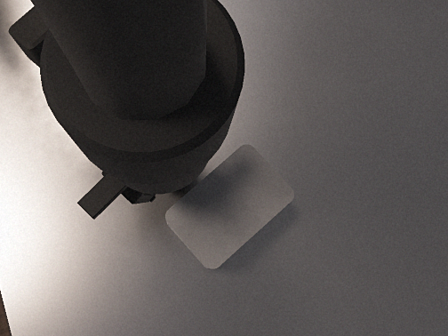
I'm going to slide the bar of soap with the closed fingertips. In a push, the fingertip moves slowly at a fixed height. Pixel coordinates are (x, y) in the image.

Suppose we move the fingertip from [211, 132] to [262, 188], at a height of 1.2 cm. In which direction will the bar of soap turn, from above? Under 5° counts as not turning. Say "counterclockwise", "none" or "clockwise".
clockwise
